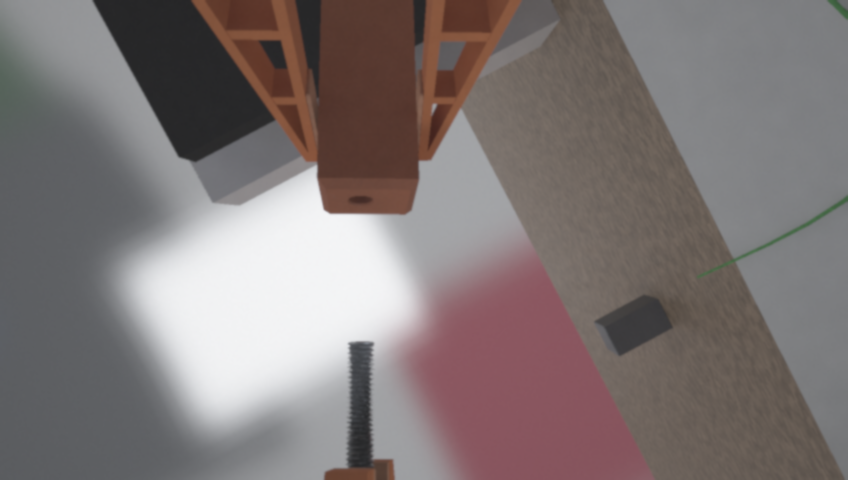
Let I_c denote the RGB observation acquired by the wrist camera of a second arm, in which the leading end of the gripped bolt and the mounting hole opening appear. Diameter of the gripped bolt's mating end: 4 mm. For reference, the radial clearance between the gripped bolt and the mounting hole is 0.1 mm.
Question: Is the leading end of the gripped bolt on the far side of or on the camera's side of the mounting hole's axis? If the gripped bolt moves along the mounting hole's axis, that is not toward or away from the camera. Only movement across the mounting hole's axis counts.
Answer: Camera's side

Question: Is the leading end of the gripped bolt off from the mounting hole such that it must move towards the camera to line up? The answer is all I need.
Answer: No

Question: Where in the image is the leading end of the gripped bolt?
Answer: (360,342)

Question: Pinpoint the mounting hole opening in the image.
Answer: (360,200)

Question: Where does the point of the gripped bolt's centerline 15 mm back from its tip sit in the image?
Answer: (360,454)

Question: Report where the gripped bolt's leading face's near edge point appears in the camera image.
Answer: (360,340)

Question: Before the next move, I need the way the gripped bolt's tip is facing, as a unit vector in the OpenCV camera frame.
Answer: [-0.03, -0.96, 0.28]

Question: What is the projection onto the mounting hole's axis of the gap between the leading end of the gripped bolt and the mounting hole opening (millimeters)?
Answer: 26.0 mm

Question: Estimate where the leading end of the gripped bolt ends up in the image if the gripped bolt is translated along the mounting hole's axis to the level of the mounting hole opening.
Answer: (360,175)
